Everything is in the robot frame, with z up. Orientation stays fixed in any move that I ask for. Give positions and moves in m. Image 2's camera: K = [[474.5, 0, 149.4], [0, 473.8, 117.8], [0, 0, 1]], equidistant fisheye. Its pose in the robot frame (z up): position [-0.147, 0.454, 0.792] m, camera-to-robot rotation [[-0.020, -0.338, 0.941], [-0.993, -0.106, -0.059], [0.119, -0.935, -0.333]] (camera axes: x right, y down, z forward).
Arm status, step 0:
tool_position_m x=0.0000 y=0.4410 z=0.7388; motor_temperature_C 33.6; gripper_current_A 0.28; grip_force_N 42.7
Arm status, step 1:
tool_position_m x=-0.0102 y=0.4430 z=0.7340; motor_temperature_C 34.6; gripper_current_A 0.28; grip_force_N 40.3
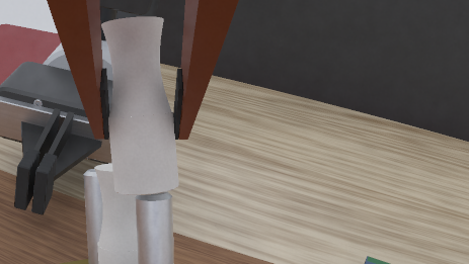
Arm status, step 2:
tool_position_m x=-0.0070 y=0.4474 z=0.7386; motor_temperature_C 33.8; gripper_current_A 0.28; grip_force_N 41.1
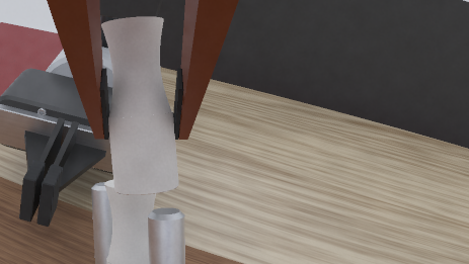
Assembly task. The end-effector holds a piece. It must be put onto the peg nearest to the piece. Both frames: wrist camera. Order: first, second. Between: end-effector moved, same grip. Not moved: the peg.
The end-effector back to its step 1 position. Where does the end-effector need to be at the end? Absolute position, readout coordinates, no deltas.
x=-0.0102 y=0.4430 z=0.7340

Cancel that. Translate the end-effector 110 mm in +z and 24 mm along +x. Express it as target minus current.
x=0.0240 y=0.0000 z=0.1100
